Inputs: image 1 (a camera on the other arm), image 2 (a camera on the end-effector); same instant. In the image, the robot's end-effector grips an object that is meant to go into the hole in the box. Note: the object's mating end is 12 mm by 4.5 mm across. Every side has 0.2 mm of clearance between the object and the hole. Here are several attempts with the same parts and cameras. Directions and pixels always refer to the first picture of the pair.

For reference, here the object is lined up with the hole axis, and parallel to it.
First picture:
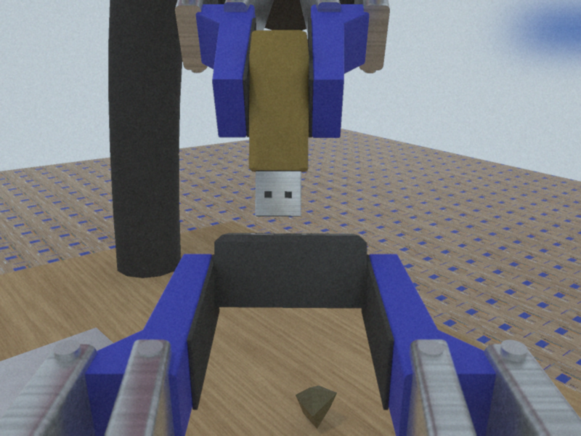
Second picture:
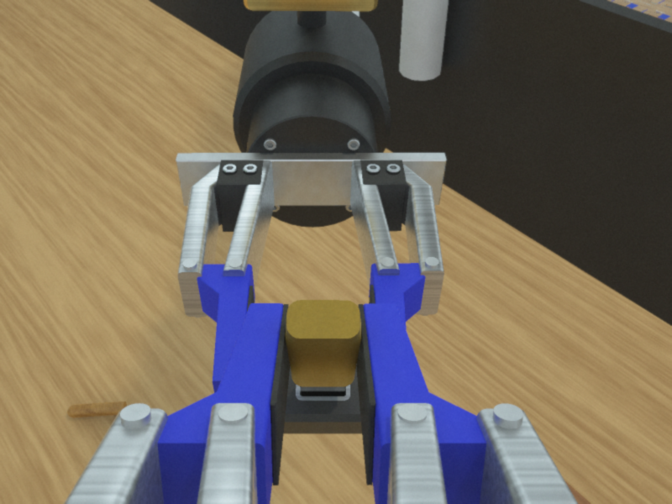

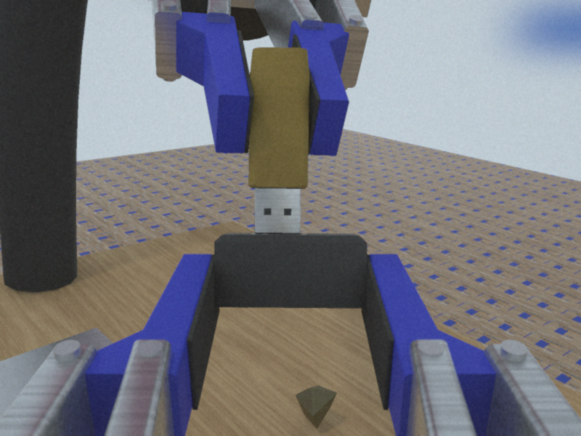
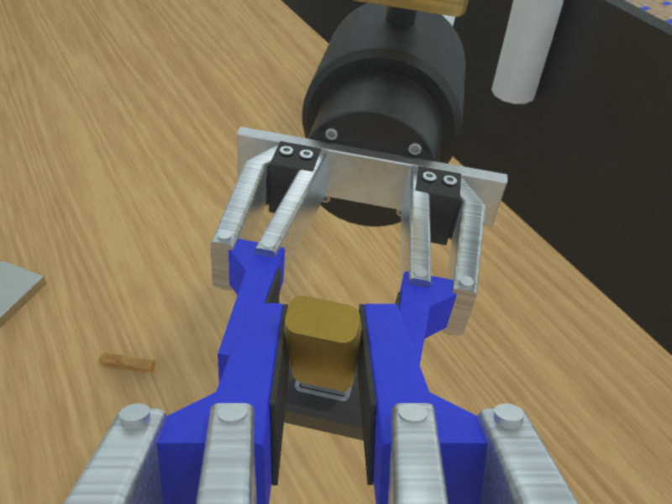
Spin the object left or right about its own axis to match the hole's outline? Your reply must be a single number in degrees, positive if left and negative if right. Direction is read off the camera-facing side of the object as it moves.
0
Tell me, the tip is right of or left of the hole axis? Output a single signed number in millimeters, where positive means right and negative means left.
0
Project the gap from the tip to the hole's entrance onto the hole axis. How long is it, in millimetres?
0 mm
